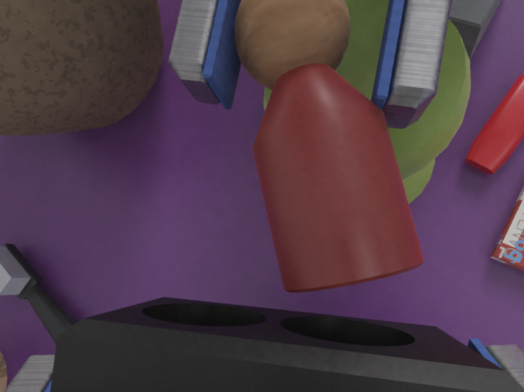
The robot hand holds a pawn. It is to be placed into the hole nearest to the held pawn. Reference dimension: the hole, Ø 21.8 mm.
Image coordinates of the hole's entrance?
x=344, y=329
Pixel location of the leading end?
x=351, y=277
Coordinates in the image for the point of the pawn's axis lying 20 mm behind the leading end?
x=320, y=152
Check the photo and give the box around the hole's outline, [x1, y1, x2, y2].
[279, 316, 414, 346]
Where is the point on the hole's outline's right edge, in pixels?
x=414, y=337
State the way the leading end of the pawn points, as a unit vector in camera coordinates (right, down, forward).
[0.22, 0.97, -0.12]
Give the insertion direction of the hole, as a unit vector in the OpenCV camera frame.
[-0.08, 0.99, -0.10]
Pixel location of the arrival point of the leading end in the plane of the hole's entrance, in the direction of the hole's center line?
x=348, y=337
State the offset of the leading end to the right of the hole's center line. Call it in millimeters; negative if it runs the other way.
+0.7
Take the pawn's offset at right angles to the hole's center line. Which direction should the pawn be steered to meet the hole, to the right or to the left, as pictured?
It should be steered to the left.
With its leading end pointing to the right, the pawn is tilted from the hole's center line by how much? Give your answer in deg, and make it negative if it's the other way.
+17
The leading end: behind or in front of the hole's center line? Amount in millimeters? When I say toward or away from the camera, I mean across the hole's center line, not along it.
6.6 mm in front
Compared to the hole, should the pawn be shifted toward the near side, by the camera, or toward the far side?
Toward the far side, 6.6 mm.
